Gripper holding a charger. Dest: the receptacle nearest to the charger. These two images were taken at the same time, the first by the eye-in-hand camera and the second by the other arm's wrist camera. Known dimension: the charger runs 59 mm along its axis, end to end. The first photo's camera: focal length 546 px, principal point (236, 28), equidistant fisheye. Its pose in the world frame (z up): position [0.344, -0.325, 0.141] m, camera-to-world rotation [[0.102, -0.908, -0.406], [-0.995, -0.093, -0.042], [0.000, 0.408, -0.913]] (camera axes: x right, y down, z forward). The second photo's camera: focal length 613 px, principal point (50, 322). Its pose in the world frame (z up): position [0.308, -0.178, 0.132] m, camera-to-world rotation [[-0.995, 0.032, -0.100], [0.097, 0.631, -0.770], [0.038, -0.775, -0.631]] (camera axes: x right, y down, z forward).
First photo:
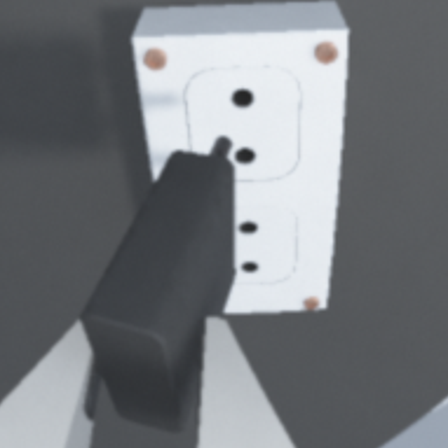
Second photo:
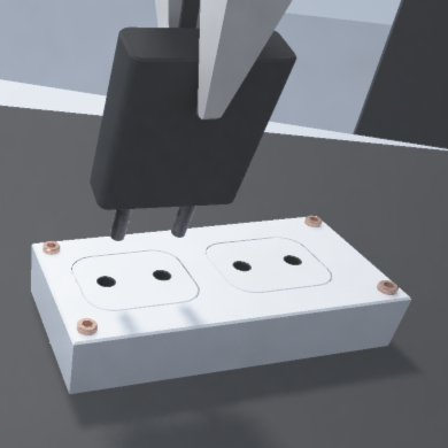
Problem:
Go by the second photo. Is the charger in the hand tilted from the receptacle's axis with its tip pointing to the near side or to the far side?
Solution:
far side
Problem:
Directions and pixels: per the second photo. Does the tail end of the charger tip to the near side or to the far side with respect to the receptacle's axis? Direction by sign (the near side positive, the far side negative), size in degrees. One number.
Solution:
12
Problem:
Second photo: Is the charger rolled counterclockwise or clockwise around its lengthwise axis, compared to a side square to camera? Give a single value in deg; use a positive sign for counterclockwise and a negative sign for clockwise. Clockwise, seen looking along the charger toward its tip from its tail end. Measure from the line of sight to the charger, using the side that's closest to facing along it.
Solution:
28
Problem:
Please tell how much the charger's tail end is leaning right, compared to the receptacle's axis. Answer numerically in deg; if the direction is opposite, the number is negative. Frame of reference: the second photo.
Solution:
6
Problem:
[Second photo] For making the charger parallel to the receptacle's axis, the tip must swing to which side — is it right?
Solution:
yes
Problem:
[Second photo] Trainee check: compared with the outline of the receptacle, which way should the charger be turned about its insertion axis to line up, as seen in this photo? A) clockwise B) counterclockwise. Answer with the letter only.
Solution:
B
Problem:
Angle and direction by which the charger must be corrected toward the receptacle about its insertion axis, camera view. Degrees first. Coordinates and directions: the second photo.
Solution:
2° counterclockwise
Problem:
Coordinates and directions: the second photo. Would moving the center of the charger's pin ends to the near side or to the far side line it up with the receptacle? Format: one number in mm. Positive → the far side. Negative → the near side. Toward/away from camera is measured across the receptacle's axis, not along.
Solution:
4.3
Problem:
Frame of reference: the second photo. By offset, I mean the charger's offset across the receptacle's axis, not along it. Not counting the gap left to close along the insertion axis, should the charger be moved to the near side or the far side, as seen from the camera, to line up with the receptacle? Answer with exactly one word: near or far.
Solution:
far
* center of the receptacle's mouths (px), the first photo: (243, 128)
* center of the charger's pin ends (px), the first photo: (225, 172)
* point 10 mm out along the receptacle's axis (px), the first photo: (244, 150)
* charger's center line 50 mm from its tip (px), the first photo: (153, 344)
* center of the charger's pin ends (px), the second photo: (147, 235)
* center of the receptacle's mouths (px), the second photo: (134, 278)
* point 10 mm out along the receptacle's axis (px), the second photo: (138, 251)
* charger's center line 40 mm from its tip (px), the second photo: (185, 117)
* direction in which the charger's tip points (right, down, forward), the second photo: [-0.11, 0.61, 0.79]
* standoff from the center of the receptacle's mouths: 18.7 mm
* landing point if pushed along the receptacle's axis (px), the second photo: (139, 286)
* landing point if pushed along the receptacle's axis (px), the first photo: (226, 128)
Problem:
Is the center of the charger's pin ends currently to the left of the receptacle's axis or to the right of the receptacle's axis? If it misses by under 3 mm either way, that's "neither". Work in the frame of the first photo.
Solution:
left
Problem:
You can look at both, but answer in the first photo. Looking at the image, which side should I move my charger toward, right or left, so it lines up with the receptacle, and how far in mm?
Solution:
Right, 4.7 mm
